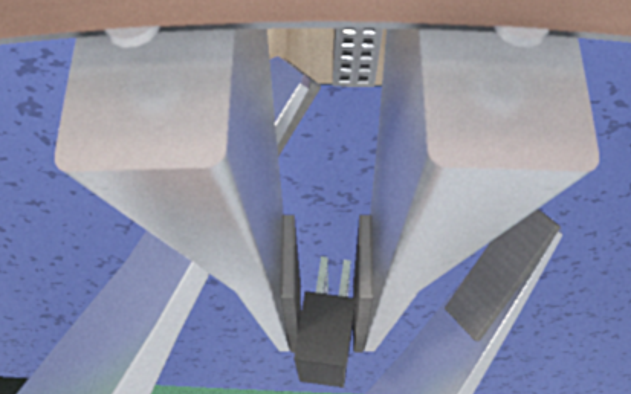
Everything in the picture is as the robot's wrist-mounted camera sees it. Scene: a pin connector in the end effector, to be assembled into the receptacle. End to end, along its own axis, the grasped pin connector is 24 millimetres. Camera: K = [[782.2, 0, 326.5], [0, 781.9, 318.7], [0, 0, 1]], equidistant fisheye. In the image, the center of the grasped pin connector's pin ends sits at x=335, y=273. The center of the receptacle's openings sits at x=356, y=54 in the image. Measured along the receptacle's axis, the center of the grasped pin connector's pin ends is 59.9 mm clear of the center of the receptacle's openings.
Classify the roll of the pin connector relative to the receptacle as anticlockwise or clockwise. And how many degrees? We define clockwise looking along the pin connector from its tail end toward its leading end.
2° anticlockwise
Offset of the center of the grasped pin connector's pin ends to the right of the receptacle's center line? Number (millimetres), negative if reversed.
-6.3
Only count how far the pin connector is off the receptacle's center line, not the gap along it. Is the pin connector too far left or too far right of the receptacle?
left
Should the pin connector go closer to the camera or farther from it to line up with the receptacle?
Closer
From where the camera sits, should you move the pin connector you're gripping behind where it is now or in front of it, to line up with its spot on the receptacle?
In front
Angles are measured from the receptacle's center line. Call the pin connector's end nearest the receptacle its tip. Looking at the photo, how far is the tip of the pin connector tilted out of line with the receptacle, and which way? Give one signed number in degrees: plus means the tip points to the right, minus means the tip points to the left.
9°
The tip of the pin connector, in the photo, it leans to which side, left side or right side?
right
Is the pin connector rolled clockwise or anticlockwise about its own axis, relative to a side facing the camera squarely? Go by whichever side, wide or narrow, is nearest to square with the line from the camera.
anticlockwise
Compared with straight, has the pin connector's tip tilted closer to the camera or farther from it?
Closer to the camera.
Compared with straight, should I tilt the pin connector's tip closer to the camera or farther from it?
Farther from the camera.
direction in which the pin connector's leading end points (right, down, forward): [0.15, -0.96, 0.25]
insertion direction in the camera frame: [0.00, -0.92, 0.38]
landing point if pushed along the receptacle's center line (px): x=333, y=77
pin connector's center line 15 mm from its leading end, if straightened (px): x=336, y=333
